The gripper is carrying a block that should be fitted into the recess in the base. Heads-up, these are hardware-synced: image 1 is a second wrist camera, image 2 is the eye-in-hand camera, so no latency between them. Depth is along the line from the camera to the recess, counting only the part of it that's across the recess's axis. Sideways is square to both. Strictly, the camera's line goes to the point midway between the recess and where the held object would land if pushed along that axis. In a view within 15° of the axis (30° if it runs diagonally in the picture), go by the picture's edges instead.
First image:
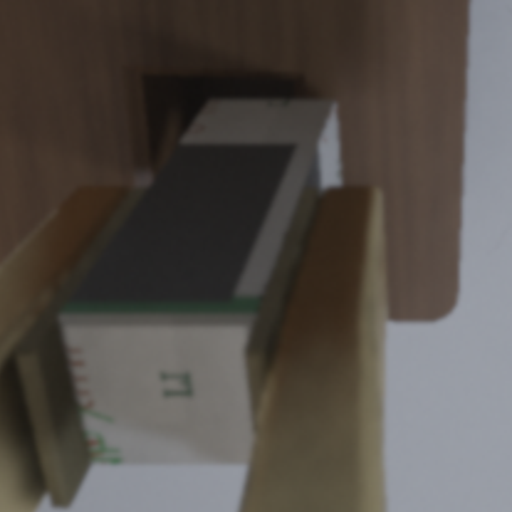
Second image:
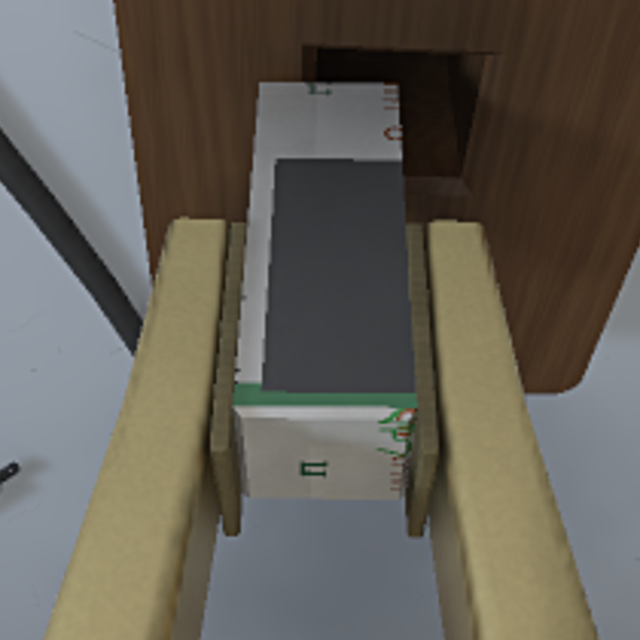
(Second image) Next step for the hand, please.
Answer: Twist the block 2° clockwise, as seen from its tail end. Shift the block 9.6 mm right. Then push it straight in.
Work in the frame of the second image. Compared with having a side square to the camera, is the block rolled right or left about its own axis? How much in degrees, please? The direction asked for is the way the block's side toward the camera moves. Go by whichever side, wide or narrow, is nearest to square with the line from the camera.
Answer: 0°
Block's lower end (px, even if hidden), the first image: (279, 153)
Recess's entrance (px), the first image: (219, 150)
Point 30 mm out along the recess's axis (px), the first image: (153, 258)
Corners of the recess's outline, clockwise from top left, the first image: (136, 78), (291, 84), (297, 219), (150, 213)
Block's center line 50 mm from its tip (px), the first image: (178, 372)
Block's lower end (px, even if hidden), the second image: (328, 131)
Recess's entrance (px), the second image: (394, 126)
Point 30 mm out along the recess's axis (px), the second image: (403, 284)
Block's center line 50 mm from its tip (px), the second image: (324, 431)
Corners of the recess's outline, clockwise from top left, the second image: (316, 56), (488, 64), (462, 187), (310, 181)
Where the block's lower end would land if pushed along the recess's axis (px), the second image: (328, 126)
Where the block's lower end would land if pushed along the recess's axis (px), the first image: (280, 150)
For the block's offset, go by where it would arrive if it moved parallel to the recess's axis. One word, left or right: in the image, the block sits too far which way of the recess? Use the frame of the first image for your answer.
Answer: right
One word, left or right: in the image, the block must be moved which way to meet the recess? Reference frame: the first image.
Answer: left
